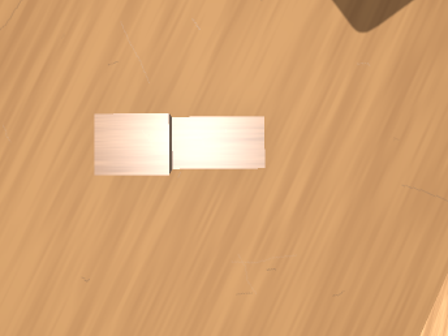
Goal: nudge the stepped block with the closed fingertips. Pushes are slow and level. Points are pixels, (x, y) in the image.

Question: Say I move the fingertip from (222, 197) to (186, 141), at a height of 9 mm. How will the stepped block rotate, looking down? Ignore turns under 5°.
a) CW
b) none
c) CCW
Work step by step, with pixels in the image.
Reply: In the image, it goes mostly up.
The center of mass is at (156, 143).
The push's line passes right of the center of mass.
Pushing up, right of the center of mass, turns it counterclockwise.
Answer: c
